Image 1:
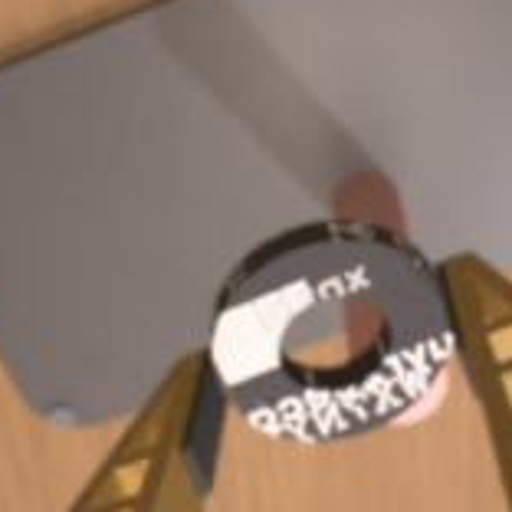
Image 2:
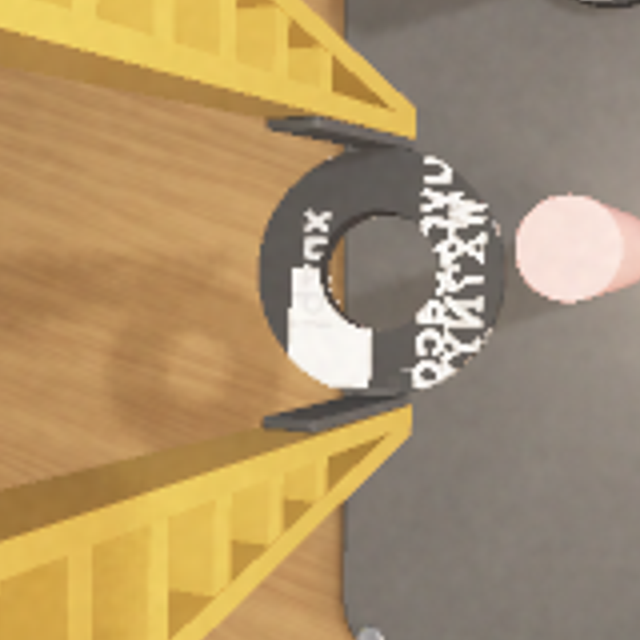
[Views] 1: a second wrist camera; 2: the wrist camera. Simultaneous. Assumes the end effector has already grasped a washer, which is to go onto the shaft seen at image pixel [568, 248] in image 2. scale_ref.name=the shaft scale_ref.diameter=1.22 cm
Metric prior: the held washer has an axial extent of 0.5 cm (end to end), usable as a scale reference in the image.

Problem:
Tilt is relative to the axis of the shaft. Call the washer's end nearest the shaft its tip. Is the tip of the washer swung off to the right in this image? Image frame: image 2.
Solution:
No.

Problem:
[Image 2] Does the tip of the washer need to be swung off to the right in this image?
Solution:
Yes.

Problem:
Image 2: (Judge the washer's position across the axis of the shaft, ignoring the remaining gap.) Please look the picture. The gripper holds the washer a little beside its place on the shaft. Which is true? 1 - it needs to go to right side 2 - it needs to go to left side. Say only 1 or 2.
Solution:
1

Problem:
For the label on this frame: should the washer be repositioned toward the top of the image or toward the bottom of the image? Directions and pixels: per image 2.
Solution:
Top

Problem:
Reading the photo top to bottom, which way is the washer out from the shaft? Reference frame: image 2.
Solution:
Toward the bottom

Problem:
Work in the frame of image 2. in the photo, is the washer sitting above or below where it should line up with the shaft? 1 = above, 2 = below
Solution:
2

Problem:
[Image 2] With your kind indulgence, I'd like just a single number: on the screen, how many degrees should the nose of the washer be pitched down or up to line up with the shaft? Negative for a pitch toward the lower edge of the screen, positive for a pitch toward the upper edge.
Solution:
+5°

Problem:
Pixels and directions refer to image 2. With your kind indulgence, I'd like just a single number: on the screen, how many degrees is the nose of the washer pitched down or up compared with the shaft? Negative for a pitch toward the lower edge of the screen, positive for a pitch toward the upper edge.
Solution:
-5°

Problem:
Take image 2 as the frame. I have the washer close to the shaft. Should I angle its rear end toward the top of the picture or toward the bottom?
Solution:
Bottom
